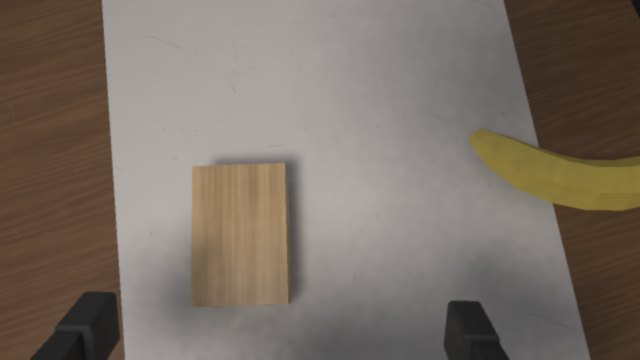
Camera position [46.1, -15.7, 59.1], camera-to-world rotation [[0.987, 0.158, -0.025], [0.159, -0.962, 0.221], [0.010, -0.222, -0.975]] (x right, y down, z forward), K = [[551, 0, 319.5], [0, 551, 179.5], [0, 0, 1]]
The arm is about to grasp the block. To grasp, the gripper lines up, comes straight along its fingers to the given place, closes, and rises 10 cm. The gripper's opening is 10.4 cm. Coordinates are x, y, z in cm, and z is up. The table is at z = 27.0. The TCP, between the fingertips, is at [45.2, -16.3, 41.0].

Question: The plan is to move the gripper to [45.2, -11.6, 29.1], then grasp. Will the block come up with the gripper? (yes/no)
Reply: no

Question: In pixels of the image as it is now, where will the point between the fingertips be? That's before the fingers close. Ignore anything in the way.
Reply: [308, 227]

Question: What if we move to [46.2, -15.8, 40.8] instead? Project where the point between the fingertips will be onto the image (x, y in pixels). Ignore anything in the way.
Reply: [313, 309]

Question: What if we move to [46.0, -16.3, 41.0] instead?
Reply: [306, 324]
